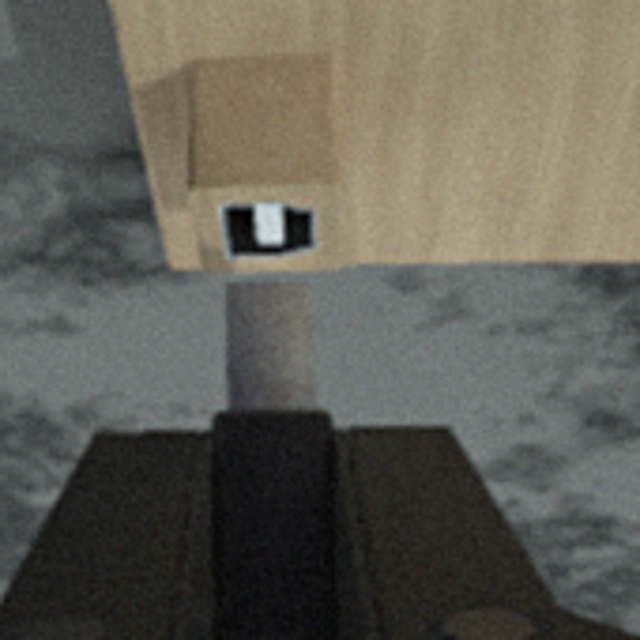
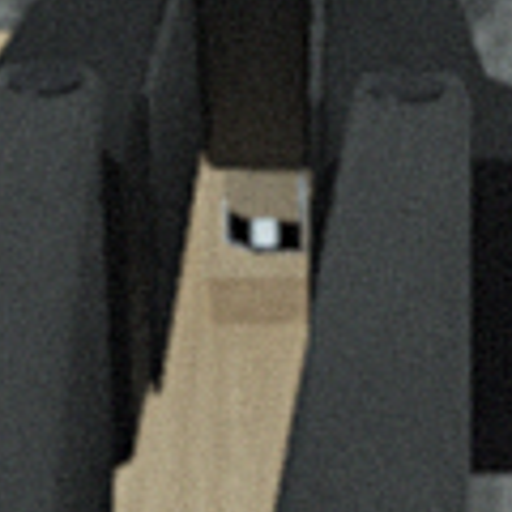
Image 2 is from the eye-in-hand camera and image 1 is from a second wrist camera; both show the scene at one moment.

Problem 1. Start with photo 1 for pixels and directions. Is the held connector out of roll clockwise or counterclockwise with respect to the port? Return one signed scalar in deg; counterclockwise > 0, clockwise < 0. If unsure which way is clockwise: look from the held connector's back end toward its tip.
-3

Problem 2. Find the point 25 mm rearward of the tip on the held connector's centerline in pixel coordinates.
(274, 580)

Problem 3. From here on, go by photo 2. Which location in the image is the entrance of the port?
(264, 214)

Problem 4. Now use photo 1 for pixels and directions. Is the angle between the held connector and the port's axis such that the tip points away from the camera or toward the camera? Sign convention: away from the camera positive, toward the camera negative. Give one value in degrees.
-10

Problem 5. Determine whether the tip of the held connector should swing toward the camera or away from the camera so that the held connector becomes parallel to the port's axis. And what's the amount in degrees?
Away, 10 deg

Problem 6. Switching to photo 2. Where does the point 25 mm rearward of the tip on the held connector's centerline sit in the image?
(258, 31)

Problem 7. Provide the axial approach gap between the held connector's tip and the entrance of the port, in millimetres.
6.9 mm

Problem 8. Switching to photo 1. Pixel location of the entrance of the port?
(269, 230)

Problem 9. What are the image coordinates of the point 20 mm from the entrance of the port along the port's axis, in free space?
(270, 433)

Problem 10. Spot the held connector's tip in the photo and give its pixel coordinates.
(269, 296)

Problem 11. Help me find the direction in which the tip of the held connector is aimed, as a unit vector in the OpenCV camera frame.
[-0.01, -0.99, 0.17]

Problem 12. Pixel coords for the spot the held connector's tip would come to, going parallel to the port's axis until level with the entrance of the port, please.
(269, 230)

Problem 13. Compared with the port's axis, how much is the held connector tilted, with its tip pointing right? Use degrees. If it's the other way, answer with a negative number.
-1

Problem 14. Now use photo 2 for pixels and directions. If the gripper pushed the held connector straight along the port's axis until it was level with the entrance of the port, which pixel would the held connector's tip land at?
(264, 214)

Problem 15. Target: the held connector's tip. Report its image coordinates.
(263, 187)

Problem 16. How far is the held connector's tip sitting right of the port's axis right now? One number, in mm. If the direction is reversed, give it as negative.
0.0

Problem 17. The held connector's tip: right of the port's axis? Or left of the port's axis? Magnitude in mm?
0.0 mm
